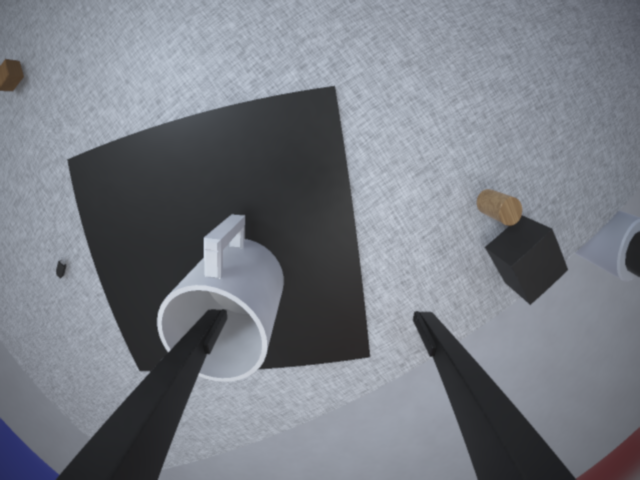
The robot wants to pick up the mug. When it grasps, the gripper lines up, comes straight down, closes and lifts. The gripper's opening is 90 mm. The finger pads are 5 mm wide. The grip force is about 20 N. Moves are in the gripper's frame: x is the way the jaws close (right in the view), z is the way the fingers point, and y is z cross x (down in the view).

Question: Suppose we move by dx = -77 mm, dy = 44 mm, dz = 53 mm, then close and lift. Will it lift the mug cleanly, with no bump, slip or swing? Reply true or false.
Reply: true

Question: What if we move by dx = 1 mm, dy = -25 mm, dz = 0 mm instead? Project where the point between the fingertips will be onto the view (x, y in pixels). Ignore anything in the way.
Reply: [321, 267]

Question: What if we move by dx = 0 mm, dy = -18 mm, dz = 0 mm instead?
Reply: [320, 283]

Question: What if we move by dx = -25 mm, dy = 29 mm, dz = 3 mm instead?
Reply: [271, 359]

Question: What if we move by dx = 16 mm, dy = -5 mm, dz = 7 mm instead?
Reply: [352, 301]
